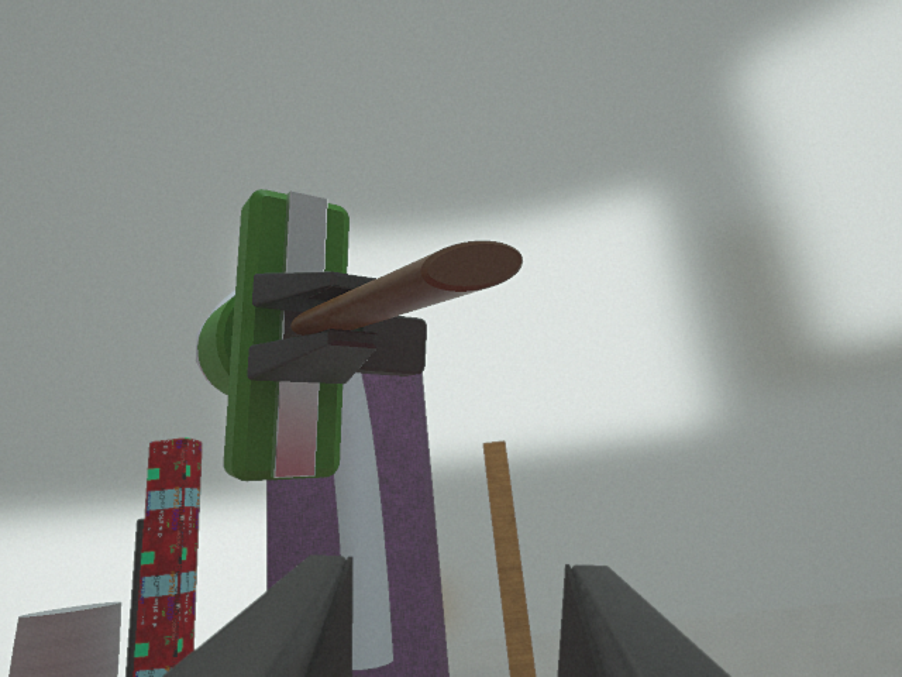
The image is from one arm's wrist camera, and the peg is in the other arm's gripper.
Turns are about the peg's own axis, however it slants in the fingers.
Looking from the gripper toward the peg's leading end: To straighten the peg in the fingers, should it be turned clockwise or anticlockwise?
anticlockwise

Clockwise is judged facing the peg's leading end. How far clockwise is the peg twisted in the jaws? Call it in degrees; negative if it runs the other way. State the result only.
-16

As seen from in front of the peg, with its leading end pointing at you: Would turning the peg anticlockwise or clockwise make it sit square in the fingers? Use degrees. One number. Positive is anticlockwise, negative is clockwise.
-16

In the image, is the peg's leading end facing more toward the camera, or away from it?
toward
